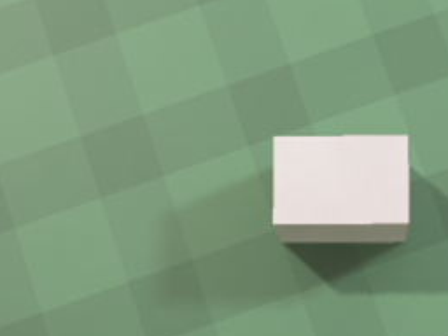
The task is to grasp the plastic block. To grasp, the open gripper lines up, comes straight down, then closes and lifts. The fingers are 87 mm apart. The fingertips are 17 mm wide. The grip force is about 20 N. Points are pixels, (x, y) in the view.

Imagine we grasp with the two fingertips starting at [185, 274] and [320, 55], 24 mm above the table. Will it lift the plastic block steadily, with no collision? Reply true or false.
false
